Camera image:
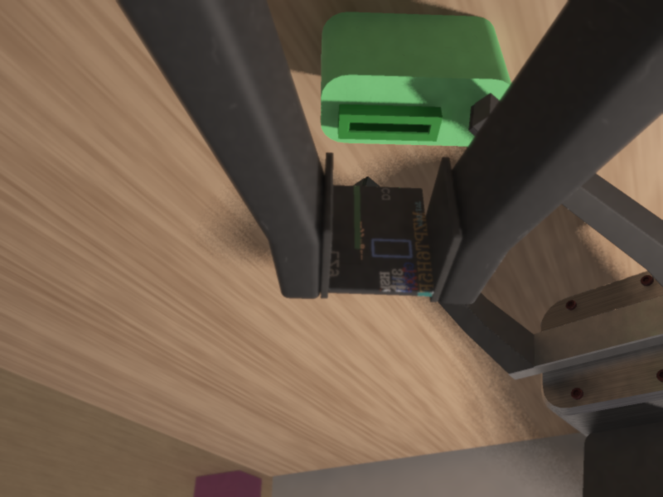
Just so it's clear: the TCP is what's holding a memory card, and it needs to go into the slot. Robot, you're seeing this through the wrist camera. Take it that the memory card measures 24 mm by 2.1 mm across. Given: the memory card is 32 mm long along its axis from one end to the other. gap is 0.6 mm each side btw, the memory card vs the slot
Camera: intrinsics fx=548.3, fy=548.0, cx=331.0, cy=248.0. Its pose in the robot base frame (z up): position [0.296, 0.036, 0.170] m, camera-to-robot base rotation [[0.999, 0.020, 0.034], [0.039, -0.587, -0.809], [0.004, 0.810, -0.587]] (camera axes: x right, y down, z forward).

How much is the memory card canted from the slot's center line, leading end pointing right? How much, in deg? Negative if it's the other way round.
+1
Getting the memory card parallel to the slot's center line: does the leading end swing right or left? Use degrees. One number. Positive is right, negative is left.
-1
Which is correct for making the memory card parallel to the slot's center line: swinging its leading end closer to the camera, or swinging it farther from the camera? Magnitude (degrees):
0 degrees
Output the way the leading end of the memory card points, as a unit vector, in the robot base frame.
[0.02, 0.00, -1.00]
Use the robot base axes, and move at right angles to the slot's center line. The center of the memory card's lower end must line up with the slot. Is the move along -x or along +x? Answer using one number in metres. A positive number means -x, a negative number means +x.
-0.0069
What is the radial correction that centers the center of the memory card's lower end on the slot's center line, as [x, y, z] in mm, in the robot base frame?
[6.9, -9.6, 0.0]
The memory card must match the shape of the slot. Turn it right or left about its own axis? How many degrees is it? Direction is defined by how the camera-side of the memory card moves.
0 degrees
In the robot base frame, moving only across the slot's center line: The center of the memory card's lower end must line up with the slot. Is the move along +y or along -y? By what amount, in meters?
0.0096 m -y
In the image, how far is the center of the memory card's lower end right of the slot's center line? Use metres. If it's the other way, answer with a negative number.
-0.0052
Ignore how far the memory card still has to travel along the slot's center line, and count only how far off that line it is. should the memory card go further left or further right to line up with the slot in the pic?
further right
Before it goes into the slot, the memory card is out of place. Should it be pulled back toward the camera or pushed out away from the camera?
Pushed out
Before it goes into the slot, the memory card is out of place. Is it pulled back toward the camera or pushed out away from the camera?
Pulled back
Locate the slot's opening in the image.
(389,128)
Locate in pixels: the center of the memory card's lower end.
(376,188)
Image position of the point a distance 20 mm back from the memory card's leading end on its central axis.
(378,250)
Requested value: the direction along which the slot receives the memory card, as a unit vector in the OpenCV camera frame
[0.00, -0.81, 0.59]
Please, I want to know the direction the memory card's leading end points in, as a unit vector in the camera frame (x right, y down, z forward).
[0.01, -0.81, 0.59]
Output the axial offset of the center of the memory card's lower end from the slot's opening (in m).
0.0343
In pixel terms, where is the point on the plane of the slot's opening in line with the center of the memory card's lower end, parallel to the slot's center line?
(370,103)
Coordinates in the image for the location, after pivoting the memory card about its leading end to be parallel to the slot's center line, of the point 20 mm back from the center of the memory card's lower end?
(380,250)
